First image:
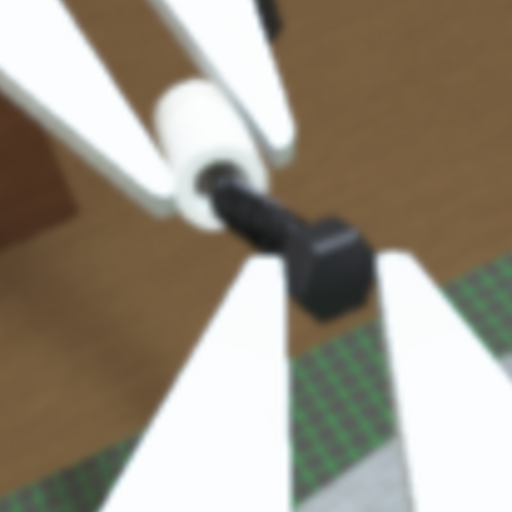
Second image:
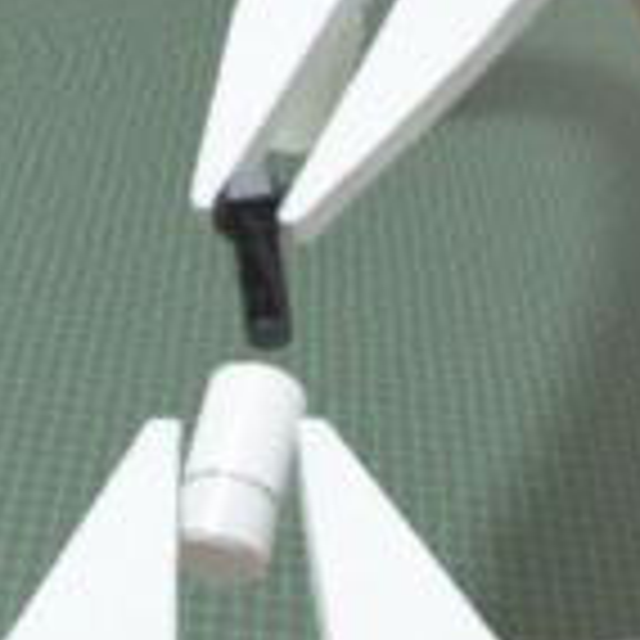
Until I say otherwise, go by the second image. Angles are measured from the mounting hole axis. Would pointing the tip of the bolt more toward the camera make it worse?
Yes

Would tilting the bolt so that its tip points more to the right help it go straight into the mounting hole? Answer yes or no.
no

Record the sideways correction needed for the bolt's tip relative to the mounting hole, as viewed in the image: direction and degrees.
Left, 17.8°

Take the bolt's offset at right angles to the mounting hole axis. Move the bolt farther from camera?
Yes

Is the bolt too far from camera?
No
